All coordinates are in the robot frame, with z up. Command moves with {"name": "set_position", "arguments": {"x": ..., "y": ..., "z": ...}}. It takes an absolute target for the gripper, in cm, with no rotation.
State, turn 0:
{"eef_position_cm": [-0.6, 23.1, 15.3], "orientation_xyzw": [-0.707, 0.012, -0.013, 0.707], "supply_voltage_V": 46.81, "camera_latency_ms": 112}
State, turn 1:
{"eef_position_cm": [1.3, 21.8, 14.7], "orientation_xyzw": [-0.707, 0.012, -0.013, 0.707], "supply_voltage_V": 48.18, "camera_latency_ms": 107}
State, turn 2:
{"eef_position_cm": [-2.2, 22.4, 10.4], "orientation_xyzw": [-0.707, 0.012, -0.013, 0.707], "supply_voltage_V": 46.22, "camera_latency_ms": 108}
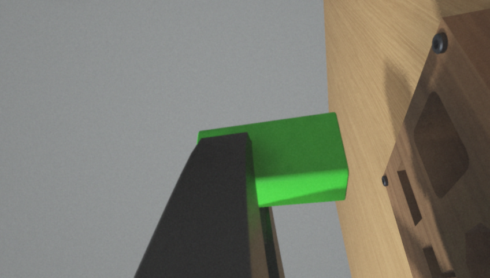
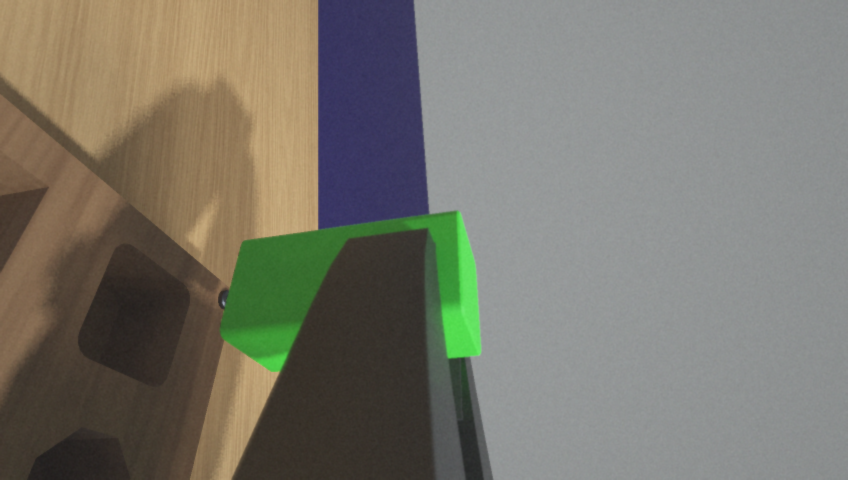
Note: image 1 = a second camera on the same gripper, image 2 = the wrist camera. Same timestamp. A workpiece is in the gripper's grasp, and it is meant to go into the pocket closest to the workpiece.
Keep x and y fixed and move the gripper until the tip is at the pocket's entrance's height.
{"name": "set_position", "arguments": {"x": -2.2, "y": 22.4, "z": 7.0}}
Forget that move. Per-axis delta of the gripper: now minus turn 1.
[-3.5, 0.6, -4.3]
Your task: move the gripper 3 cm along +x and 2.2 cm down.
{"name": "set_position", "arguments": {"x": 0.8, "y": 22.4, "z": 8.2}}
